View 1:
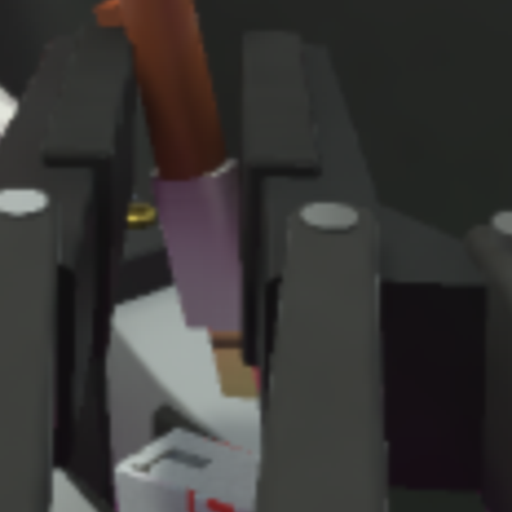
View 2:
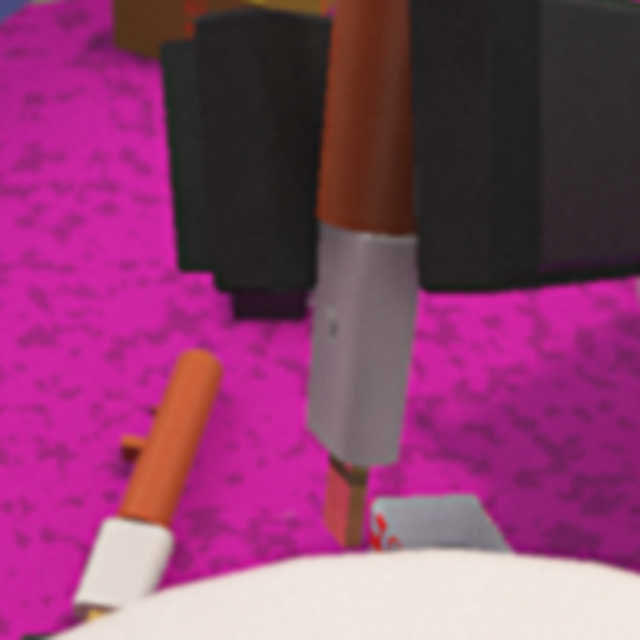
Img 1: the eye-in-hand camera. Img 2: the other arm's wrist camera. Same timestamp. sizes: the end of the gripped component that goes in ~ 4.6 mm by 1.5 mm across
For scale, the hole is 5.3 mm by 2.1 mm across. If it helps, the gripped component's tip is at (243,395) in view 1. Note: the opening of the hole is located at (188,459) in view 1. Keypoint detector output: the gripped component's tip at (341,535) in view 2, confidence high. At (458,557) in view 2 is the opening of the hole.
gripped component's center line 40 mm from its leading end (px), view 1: (160,24)

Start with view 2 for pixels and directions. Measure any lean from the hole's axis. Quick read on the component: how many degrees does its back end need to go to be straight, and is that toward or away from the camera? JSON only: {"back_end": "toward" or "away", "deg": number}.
{"back_end": "away", "deg": 2}

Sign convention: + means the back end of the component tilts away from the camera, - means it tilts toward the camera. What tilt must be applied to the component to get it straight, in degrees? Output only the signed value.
+2

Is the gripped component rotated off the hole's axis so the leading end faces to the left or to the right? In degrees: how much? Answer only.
left, 5°

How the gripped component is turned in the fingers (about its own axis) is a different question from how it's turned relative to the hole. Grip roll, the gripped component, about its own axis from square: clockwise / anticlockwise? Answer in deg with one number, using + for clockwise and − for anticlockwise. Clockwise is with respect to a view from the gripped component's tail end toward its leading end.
30
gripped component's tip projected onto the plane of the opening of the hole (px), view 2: (341,564)

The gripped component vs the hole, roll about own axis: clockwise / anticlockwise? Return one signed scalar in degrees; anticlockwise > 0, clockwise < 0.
12
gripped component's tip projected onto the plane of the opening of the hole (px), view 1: (247,419)
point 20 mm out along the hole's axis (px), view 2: (470,308)
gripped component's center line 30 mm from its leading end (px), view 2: (382,134)
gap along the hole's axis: 2.5 mm

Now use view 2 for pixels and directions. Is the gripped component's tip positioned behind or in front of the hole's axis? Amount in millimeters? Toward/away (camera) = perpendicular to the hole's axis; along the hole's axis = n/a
in front, 2.2 mm
